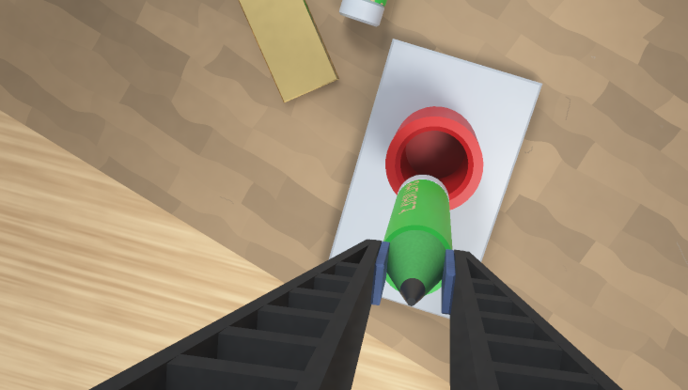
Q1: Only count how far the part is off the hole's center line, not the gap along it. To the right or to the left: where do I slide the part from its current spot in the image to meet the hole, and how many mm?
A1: To the right, 3.5 mm
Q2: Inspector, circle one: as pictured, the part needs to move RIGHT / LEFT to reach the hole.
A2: Right
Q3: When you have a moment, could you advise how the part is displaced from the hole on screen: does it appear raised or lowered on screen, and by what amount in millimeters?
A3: Lowered, 9.2 mm
